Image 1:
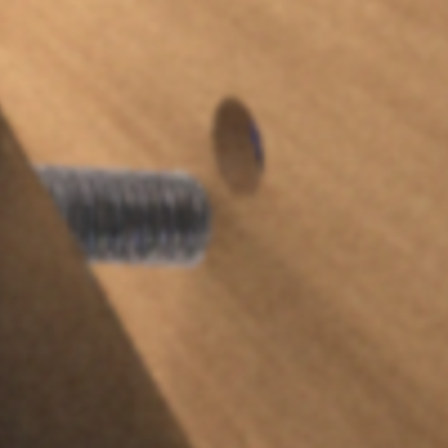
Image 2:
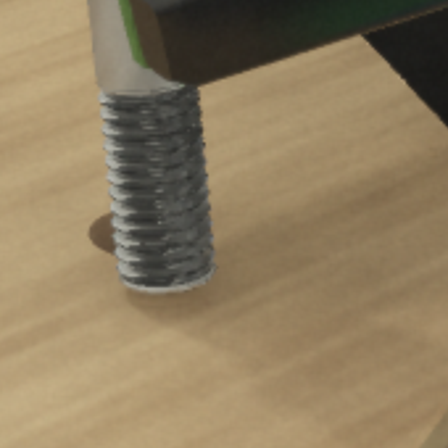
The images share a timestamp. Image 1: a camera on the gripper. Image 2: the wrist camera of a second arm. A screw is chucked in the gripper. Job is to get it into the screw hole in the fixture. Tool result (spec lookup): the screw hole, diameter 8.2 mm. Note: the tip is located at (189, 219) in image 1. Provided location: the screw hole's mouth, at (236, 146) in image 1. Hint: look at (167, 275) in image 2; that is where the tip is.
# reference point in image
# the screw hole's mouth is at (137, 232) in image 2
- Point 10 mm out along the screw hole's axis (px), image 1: (126, 158)
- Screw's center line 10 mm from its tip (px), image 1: (85, 214)
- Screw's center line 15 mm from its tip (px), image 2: (149, 95)
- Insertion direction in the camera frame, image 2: [0.03, 0.85, 0.52]
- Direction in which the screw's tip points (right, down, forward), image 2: [0.12, 0.91, 0.39]
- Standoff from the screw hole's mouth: 0.1 cm
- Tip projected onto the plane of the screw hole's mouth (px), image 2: (167, 290)
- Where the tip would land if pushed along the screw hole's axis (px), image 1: (203, 217)

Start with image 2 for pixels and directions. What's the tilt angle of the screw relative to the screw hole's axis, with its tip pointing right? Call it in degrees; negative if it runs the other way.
5.5

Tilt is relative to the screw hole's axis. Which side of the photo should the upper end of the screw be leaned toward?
The right.

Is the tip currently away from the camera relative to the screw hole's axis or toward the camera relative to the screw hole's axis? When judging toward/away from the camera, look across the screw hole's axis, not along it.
Toward

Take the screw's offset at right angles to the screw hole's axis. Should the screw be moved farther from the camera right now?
Yes

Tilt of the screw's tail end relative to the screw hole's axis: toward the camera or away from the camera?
Away

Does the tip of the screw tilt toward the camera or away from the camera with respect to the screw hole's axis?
Toward

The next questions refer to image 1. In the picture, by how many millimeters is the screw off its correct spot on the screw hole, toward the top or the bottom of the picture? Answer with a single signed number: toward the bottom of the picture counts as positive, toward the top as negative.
+5 mm

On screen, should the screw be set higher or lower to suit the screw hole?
higher
